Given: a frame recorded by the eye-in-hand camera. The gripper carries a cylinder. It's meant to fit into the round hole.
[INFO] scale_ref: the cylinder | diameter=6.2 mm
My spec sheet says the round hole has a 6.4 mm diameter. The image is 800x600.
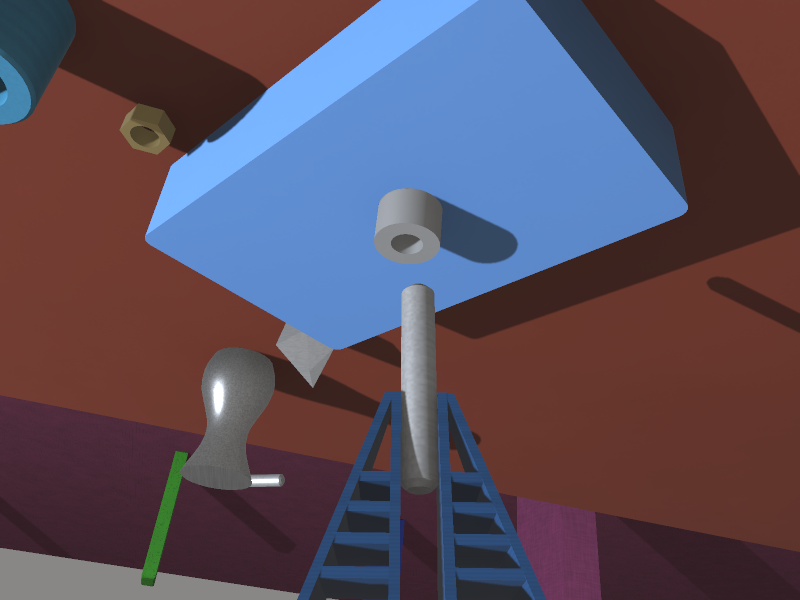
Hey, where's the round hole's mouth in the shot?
(406, 244)
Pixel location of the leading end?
(417, 289)
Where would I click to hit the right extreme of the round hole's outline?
(423, 245)
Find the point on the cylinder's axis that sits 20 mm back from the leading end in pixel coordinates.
(418, 385)
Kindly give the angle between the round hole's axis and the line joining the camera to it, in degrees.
52
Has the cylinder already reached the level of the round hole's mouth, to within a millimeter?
no
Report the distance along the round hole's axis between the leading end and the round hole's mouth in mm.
10.6 mm
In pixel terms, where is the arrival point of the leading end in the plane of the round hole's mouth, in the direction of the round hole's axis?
(421, 245)
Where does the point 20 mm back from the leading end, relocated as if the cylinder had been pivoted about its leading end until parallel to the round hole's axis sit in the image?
(409, 384)
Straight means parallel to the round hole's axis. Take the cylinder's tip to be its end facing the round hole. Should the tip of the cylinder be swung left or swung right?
It should be swung right.
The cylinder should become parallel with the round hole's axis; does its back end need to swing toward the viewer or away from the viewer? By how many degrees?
0°
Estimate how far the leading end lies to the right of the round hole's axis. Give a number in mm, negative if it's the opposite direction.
+2.9
